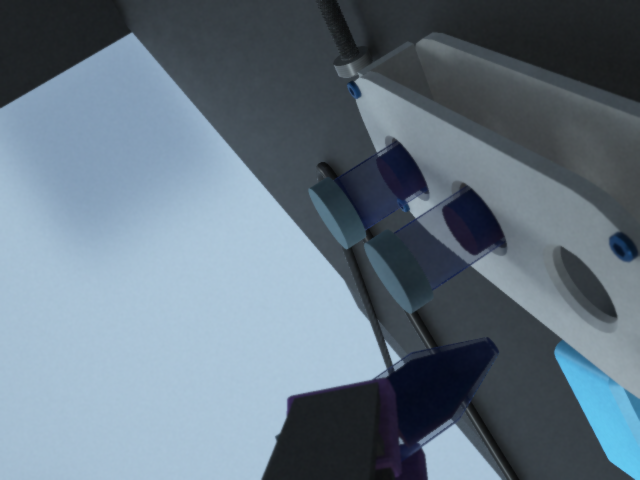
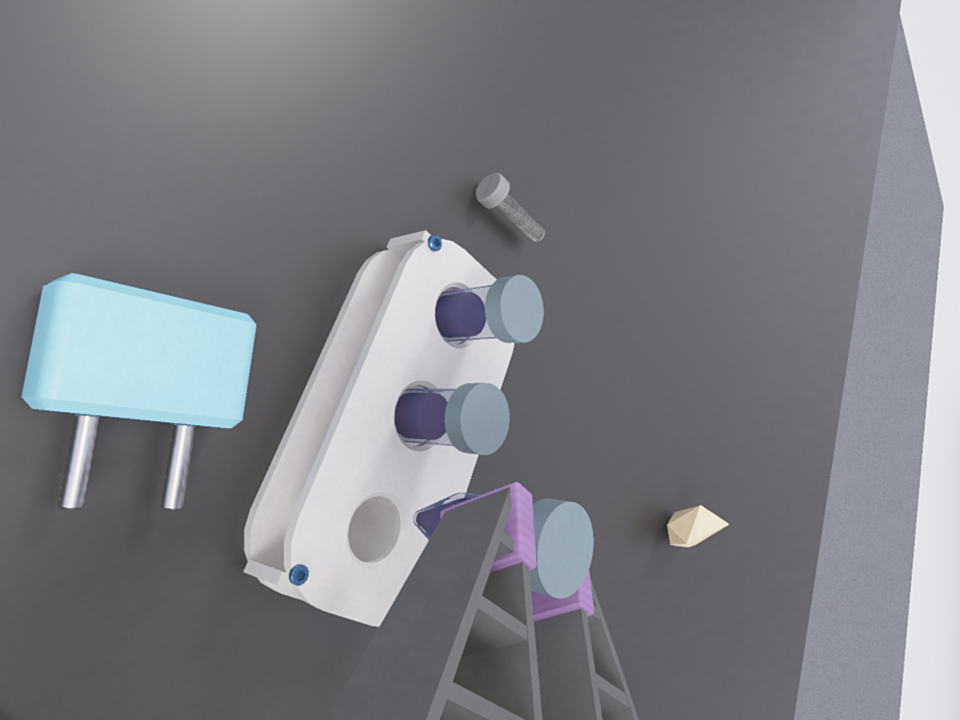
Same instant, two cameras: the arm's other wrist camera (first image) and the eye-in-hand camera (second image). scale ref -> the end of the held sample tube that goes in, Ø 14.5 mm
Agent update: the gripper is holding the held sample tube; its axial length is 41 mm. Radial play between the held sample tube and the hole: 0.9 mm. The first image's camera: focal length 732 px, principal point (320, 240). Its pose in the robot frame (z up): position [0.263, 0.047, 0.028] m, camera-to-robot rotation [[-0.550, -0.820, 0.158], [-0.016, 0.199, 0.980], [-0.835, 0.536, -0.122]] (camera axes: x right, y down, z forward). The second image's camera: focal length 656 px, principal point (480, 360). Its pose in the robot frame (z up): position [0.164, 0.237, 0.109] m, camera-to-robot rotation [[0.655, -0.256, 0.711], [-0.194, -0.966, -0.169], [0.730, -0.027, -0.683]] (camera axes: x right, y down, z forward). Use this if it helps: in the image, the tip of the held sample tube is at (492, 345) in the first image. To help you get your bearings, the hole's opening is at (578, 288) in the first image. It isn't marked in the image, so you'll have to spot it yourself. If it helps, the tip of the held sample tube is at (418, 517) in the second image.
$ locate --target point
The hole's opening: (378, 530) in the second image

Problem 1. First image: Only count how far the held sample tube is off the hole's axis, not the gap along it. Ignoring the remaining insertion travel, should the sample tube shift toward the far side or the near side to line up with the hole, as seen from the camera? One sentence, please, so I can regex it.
It should shift toward the near side.
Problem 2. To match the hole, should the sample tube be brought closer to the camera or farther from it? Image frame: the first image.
Closer
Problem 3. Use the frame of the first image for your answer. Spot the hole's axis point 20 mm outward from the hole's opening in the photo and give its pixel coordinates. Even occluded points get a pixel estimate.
(486, 351)
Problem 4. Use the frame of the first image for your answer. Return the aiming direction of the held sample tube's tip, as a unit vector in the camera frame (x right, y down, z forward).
[0.83, -0.54, 0.12]
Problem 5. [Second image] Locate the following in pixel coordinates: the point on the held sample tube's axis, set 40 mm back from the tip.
(561, 548)
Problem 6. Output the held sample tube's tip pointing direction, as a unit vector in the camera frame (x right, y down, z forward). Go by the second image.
[-0.72, 0.03, 0.69]
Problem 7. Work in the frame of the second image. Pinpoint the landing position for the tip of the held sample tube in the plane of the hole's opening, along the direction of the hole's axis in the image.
(372, 508)
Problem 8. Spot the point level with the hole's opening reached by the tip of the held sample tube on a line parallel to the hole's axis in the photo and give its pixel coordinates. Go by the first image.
(567, 293)
